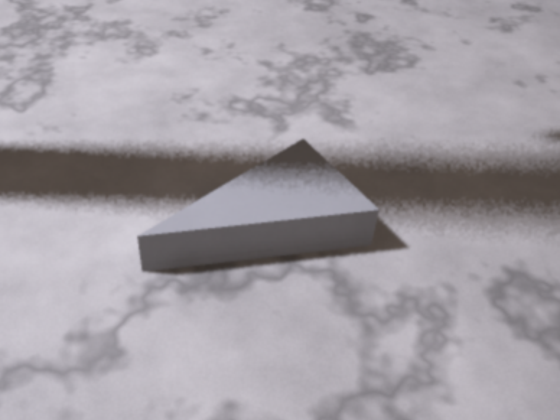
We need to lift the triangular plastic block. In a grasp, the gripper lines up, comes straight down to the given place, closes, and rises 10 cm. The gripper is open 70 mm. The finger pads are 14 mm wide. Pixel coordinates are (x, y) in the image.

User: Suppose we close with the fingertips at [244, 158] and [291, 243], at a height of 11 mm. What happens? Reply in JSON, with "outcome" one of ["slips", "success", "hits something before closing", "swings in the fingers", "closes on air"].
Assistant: {"outcome": "success"}
